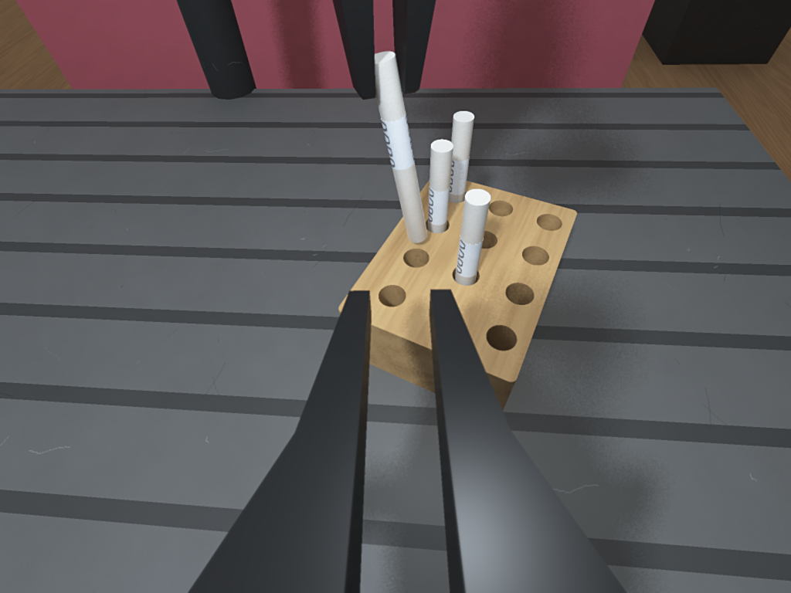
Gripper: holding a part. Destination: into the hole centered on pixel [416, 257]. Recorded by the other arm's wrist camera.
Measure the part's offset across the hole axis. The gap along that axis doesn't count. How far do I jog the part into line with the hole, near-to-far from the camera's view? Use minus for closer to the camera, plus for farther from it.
-11 mm
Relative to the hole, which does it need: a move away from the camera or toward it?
toward
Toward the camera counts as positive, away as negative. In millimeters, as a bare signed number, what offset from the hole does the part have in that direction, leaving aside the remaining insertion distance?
-11
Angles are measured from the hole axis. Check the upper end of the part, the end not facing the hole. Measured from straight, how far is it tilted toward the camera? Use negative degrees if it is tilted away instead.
-3°
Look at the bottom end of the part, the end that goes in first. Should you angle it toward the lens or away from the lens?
away
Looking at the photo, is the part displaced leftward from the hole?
No
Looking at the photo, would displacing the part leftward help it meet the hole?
Yes
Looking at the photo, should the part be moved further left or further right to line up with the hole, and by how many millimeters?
Further left, 1 mm
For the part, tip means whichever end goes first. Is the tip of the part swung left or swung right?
It's swung right.
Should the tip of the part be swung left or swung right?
It should be swung left.
